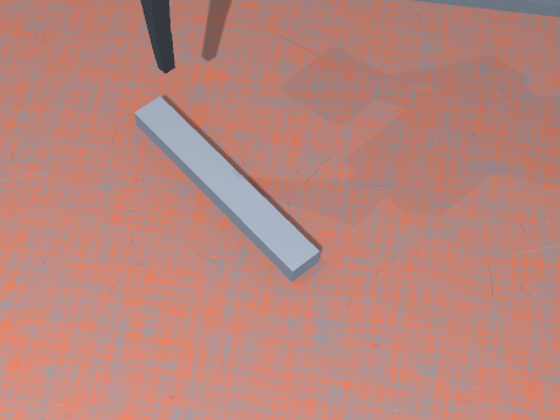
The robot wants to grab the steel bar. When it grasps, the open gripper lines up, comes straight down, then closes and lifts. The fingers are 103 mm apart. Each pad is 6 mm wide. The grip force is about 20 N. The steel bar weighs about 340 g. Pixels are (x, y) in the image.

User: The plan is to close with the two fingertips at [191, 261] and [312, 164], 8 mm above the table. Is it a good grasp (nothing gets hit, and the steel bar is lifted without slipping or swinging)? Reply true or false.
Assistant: true
